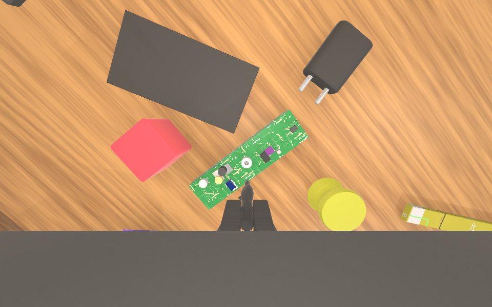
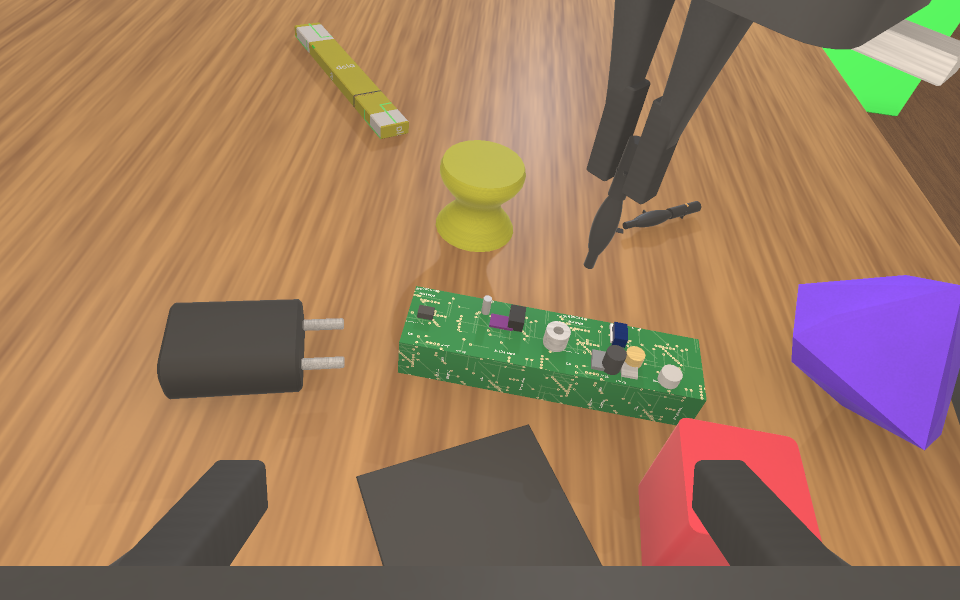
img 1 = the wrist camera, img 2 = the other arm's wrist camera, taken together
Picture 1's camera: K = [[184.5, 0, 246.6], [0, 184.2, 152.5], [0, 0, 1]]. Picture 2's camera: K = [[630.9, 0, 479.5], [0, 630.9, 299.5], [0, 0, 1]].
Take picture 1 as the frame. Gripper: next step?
Tilt the gripped component's back end 5° up in the image, pivoting on its tip. Shift the gripped component 0.6 mm left and 7.5 mm up in the image. Then guide it straight in.
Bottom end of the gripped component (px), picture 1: [247, 182]
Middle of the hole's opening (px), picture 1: [246, 163]
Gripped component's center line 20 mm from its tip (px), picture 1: [247, 195]
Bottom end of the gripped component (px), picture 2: [588, 265]
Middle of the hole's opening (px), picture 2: [558, 330]
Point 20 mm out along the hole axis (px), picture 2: [570, 293]
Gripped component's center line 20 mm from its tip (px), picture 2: [606, 219]
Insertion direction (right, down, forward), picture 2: [-0.12, 0.68, 0.72]
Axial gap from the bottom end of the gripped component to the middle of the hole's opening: 29.0 mm
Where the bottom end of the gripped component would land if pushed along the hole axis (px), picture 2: [569, 320]
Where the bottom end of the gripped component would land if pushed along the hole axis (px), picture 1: [247, 171]
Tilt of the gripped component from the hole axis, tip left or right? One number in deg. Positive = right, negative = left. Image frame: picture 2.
-3
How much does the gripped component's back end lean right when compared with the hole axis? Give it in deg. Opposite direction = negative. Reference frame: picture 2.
3
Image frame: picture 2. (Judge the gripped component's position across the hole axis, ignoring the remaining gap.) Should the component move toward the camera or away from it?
toward
